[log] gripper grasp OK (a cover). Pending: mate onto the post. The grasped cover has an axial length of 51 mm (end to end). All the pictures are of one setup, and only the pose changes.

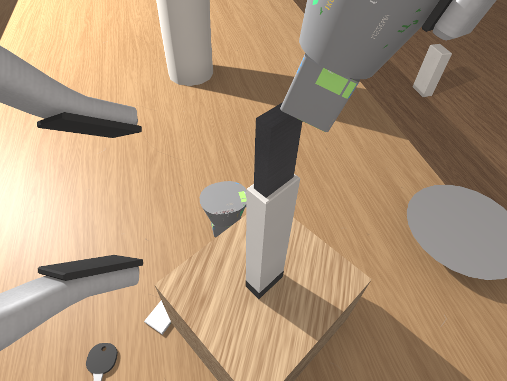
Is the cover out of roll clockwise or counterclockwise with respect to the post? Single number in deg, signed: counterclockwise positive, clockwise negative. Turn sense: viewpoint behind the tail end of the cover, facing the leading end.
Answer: 27.4
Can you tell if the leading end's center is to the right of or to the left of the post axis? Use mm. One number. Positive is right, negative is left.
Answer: 11
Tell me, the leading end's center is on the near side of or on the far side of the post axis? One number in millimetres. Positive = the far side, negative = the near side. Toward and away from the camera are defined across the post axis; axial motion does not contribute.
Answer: 3
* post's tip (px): (280,112)

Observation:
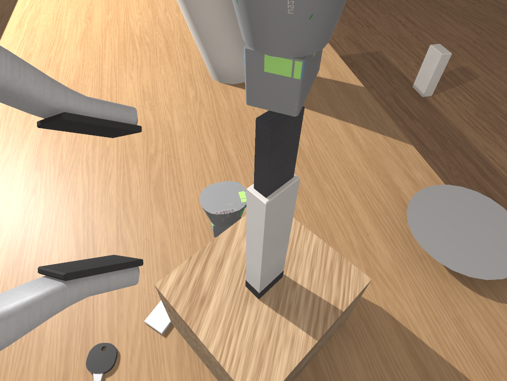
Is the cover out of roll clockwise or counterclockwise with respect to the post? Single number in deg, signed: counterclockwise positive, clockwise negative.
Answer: 24.7
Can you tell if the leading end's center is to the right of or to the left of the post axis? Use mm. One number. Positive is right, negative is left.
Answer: 0
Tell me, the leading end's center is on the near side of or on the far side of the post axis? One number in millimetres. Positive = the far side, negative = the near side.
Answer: 0
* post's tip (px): (280,112)

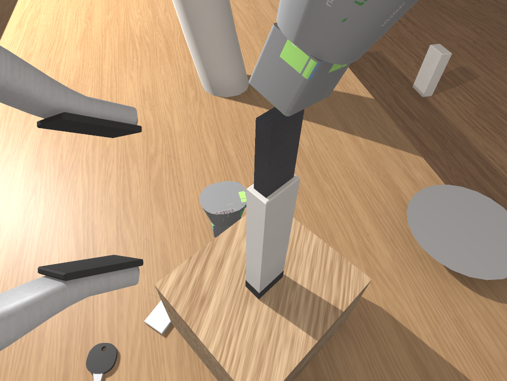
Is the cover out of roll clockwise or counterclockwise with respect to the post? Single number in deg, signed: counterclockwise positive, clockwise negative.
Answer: 4.3
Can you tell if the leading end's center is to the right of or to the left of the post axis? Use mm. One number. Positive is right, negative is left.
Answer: 3
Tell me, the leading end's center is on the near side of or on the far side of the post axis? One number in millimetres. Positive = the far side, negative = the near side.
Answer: -1
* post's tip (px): (280,112)

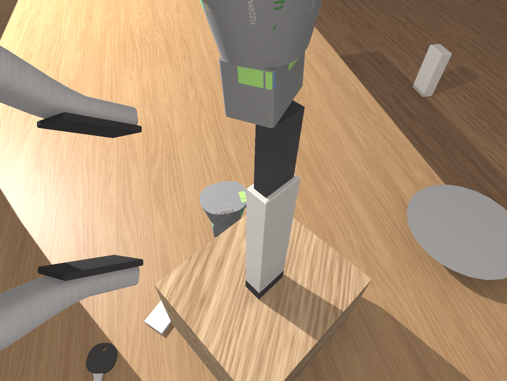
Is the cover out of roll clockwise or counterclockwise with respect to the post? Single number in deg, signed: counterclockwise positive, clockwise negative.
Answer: 20.7
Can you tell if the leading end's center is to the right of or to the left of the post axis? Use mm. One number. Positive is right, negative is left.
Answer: -6
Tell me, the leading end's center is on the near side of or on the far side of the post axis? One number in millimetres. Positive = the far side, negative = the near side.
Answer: -2
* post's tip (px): (280,112)

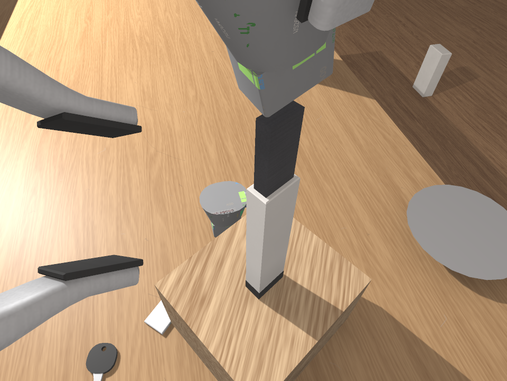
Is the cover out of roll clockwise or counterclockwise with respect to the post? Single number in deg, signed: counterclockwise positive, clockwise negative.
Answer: -10.7
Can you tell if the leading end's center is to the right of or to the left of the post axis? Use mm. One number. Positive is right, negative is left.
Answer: 0
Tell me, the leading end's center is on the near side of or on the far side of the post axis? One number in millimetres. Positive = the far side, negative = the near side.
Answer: 2
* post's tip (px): (280,112)

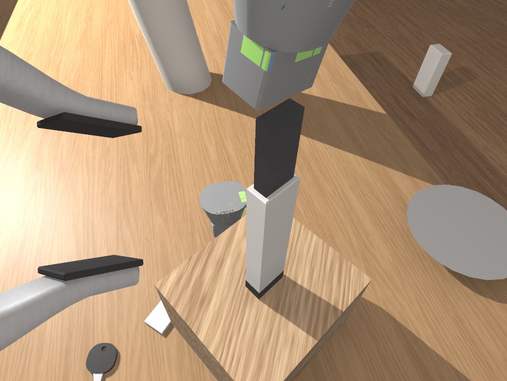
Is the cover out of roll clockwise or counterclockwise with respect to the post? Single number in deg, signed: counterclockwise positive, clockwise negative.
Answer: -0.5
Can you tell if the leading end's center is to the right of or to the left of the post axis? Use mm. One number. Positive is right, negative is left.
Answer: -5
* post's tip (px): (280,112)

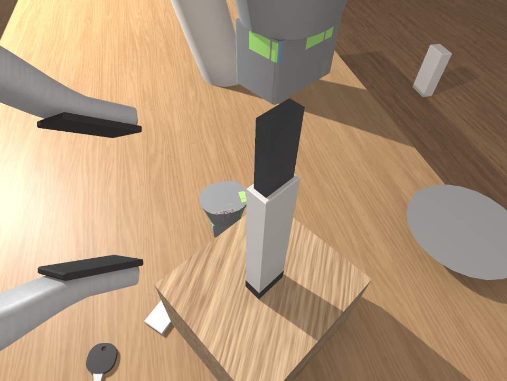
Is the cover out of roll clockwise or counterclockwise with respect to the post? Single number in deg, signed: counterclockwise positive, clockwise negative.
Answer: 0.0
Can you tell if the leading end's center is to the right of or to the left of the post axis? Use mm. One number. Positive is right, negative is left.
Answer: 0
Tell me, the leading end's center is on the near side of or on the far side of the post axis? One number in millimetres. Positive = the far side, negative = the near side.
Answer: 0
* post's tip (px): (280,112)

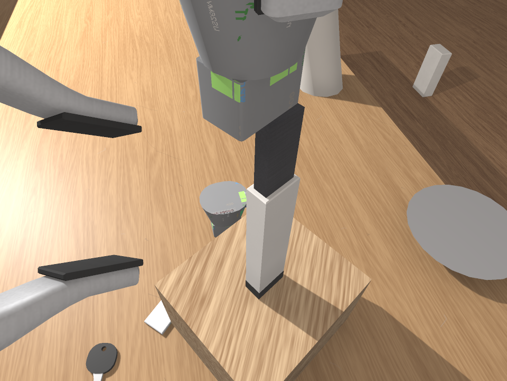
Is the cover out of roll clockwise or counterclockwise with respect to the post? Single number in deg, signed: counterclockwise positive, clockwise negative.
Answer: 3.5
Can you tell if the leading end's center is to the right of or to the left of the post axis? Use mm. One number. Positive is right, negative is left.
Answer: -11
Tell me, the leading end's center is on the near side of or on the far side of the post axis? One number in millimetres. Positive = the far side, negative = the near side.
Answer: -12
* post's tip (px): (280,112)
